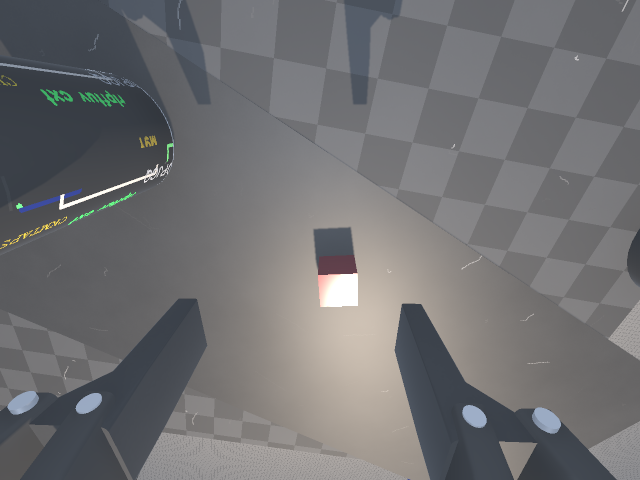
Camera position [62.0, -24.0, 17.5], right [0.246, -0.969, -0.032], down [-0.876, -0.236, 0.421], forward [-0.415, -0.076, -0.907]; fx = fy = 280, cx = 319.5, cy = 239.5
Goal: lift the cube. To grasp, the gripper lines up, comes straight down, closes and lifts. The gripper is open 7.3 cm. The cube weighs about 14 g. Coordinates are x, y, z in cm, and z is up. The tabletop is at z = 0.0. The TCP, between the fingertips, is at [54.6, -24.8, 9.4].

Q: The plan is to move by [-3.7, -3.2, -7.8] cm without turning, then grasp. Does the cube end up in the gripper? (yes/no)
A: yes

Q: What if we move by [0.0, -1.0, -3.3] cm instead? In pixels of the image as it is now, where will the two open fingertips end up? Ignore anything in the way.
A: [250, 280] and [401, 284]

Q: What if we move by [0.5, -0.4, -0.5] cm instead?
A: [219, 306] and [409, 311]

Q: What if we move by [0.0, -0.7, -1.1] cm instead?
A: [229, 309] and [408, 313]
